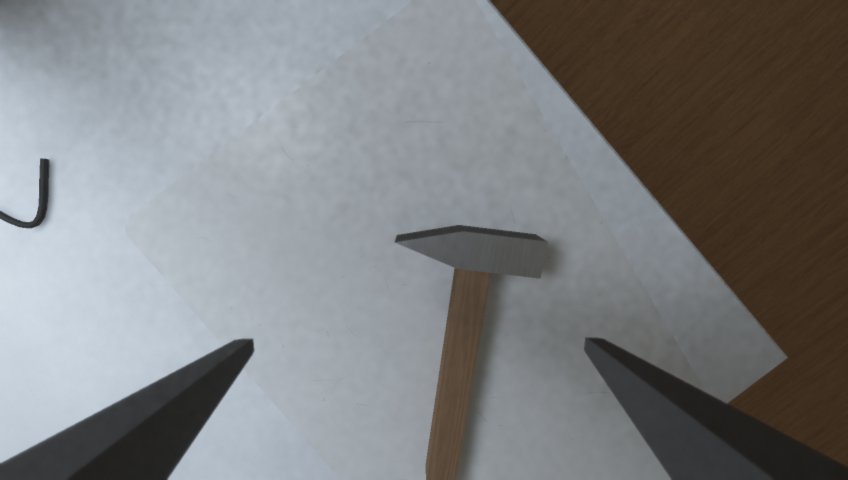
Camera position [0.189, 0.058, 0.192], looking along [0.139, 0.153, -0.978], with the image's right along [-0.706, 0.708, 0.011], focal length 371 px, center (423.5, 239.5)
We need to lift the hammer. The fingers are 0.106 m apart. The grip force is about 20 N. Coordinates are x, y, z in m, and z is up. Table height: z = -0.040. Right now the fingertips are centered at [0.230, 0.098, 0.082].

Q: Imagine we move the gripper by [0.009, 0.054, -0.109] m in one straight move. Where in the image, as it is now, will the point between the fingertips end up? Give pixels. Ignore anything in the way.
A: [470, 326]

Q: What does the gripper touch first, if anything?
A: Nothing

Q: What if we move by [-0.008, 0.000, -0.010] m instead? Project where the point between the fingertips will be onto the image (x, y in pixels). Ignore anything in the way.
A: [436, 313]

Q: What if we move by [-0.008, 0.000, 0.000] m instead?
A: [438, 326]
